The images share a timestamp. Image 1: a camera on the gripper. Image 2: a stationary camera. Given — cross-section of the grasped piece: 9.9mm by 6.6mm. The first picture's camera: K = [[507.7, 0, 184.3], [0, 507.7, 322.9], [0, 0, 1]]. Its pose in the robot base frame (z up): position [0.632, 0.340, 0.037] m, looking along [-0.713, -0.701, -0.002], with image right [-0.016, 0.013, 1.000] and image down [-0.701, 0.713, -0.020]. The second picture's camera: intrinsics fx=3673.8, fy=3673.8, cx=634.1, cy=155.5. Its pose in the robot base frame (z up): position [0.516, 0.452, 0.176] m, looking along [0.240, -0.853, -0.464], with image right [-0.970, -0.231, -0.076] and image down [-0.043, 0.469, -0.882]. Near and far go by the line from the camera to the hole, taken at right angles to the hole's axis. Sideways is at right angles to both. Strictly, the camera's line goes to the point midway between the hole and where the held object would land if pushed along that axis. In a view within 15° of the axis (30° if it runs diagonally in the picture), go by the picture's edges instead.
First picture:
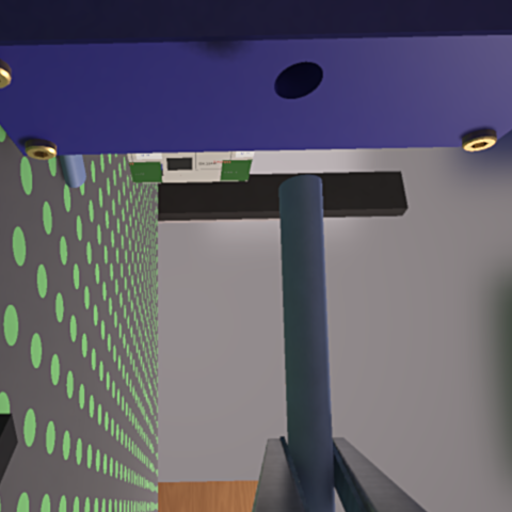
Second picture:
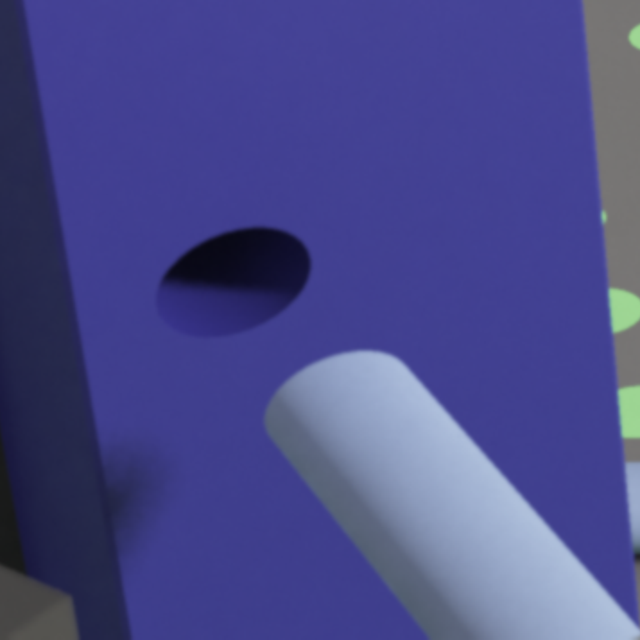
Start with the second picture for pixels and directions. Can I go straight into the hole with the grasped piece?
Yes. It's lined up and straight, so guide it straight in.

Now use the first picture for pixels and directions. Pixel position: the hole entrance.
[298, 81]

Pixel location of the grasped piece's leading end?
[299, 186]

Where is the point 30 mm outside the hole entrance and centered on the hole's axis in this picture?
[305, 260]

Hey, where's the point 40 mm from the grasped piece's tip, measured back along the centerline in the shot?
[309, 435]

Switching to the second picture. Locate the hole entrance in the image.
[234, 282]

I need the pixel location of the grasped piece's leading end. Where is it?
[338, 401]

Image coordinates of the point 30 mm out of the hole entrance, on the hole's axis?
[408, 489]

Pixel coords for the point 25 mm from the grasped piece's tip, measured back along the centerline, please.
[500, 595]

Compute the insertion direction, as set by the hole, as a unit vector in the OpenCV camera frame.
[-0.44, -0.39, 0.81]

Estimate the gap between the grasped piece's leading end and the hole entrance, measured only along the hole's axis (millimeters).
18 mm

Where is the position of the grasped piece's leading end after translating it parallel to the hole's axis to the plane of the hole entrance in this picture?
[240, 285]

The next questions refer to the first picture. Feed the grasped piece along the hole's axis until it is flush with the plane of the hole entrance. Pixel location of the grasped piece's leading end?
[295, 83]
